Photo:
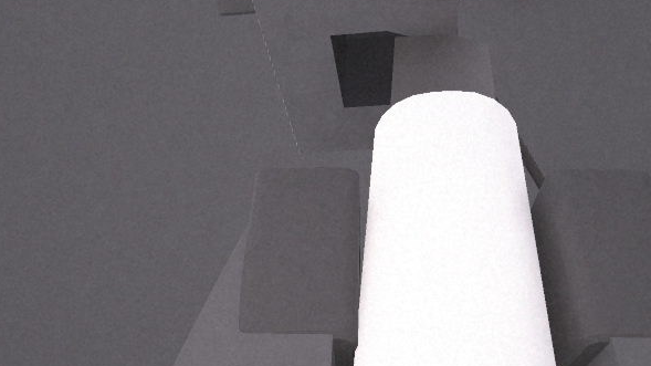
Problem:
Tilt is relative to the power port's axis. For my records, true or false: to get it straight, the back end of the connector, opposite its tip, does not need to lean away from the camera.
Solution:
False
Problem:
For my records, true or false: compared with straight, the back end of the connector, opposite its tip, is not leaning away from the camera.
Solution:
True
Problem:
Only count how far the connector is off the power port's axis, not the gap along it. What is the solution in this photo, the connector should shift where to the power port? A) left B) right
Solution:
A
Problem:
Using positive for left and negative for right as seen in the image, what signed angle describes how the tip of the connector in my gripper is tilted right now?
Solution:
-3°
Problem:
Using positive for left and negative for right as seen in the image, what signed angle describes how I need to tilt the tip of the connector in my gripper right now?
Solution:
3°
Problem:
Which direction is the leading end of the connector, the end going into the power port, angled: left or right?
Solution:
right
